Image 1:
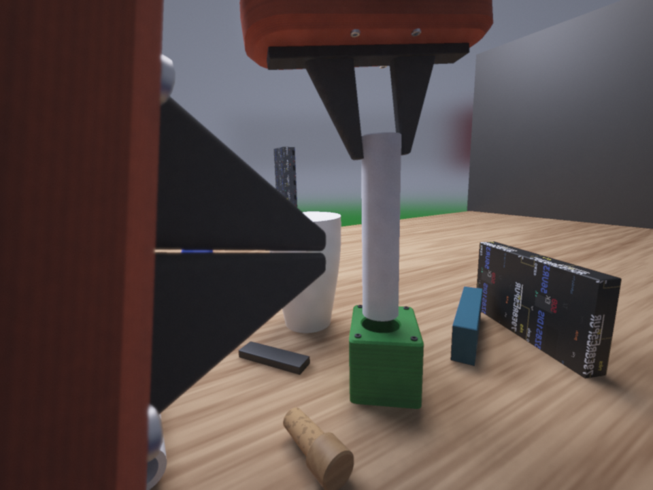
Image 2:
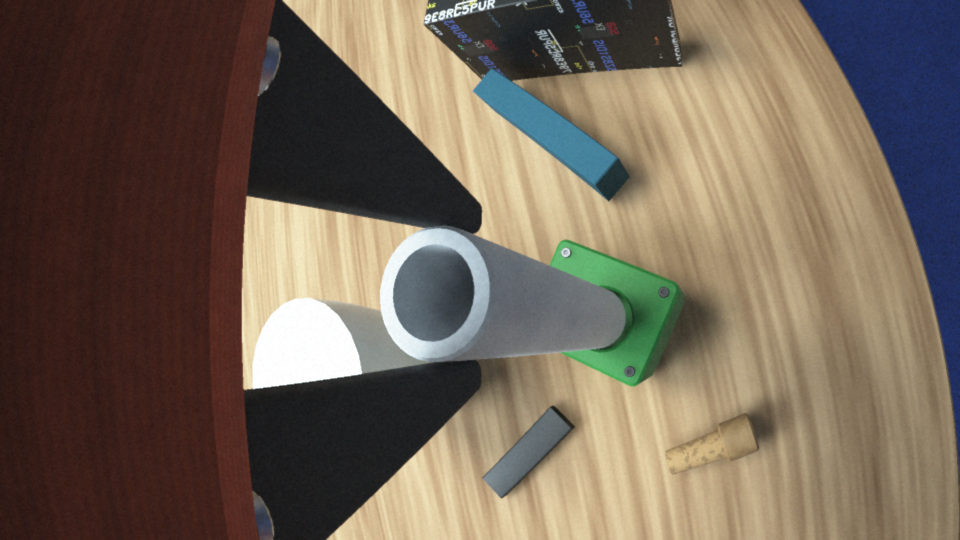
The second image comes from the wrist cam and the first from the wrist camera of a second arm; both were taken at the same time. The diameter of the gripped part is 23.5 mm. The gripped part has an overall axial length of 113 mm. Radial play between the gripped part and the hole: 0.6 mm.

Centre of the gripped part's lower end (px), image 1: [380, 312]
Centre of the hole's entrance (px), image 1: [380, 323]
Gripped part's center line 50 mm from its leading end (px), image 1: [380, 239]
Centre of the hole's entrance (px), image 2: [601, 318]
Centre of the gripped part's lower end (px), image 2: [595, 318]
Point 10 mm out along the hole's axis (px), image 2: [595, 317]
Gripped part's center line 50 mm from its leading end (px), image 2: [554, 311]
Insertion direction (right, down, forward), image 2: [0.46, 0.13, 0.88]
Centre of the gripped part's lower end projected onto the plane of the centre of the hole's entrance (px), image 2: [600, 318]
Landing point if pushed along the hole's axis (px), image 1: [380, 322]

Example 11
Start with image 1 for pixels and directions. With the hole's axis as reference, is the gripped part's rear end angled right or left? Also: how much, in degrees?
0 degrees

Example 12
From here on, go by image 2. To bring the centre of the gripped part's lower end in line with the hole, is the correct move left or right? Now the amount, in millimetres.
Right, 0.6 mm
